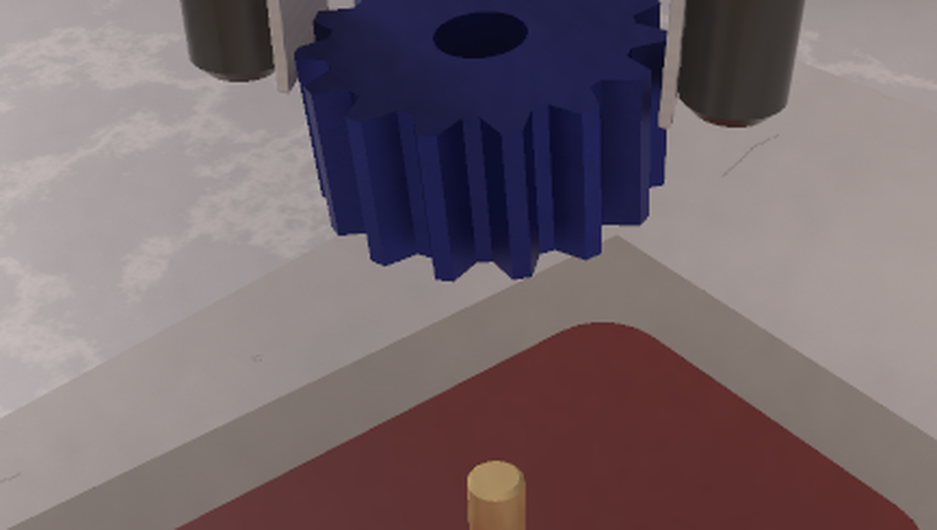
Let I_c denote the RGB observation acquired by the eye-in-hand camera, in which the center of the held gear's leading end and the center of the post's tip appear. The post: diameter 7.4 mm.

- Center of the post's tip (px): (495, 477)
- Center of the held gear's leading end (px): (492, 175)
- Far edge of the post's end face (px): (495, 461)
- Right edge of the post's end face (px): (519, 476)
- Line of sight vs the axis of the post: 46°
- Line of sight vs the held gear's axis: 57°
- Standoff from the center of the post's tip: 44.4 mm
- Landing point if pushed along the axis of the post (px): (499, 480)

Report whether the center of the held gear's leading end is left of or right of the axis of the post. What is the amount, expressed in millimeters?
0.5 mm right

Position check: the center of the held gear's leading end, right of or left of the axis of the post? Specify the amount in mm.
0.5 mm right

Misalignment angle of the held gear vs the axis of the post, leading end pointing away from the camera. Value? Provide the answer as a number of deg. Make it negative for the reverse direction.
2

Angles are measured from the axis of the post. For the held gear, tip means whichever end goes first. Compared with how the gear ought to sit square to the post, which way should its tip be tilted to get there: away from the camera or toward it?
Toward it

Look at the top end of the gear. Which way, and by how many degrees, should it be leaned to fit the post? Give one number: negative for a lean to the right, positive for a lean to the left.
-3°
